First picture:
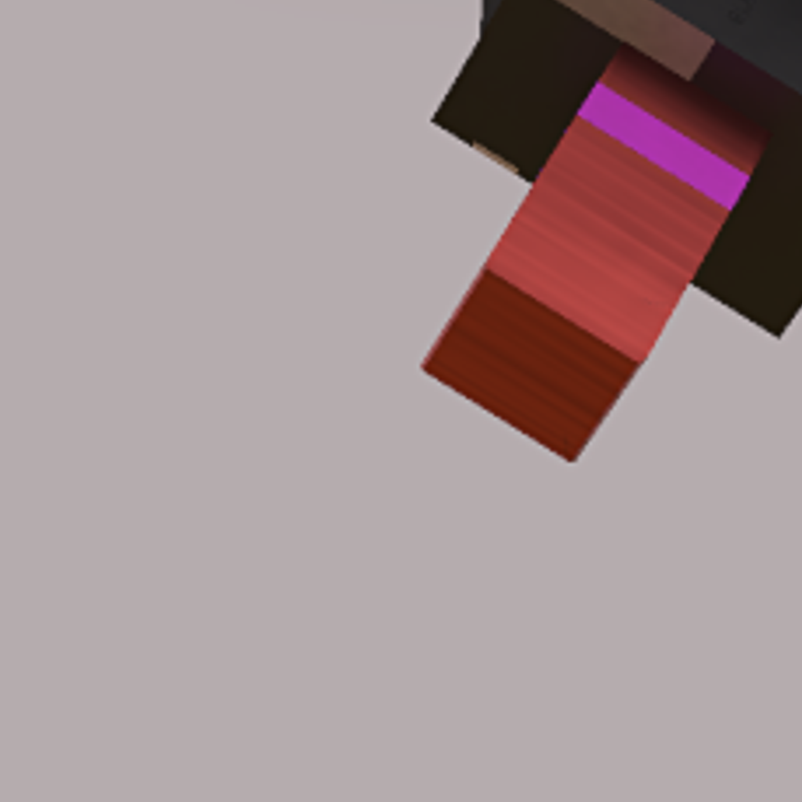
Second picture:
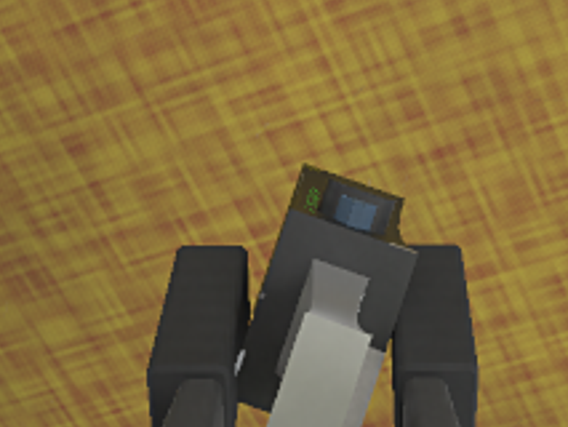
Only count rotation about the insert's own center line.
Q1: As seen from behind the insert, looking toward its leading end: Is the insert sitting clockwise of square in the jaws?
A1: Yes
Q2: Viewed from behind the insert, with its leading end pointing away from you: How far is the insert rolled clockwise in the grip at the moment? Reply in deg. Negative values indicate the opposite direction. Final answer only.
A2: 19
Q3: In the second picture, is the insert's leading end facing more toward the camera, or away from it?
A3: Away
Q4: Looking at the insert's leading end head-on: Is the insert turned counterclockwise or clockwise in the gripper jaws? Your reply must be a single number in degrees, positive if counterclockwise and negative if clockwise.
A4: 19
